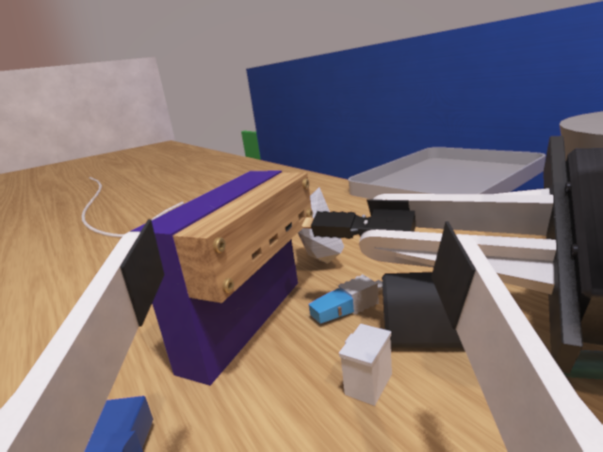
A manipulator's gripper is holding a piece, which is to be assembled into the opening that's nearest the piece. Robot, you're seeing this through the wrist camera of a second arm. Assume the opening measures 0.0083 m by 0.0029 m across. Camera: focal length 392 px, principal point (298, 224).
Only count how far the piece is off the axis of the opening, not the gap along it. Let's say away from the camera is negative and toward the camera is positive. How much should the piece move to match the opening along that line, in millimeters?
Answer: +2.8 mm
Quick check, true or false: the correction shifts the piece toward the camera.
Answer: True
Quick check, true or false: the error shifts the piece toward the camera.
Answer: False
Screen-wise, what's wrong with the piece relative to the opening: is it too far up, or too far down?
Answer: It's too far up on the screen.
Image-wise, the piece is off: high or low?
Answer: High
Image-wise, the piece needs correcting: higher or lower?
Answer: Lower
